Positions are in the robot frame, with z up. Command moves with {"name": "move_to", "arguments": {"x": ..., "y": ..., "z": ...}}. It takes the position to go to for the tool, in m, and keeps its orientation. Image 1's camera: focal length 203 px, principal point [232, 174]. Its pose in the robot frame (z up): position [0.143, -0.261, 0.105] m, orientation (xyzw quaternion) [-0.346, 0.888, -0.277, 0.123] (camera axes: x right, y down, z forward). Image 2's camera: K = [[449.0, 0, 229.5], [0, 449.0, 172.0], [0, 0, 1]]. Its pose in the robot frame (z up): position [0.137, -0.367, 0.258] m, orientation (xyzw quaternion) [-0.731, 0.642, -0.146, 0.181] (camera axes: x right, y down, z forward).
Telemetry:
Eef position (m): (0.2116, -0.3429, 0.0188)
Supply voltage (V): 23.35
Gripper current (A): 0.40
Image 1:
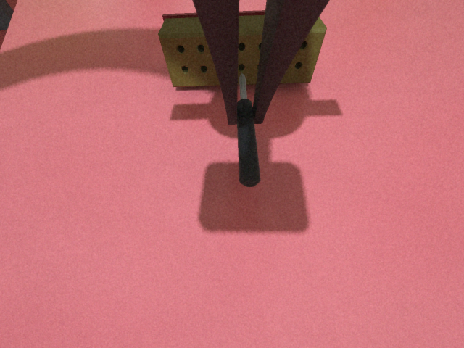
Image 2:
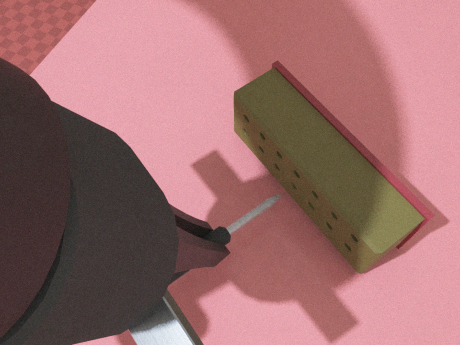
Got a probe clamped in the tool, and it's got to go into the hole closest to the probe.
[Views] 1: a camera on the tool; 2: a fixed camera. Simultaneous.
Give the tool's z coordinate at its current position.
0.0188
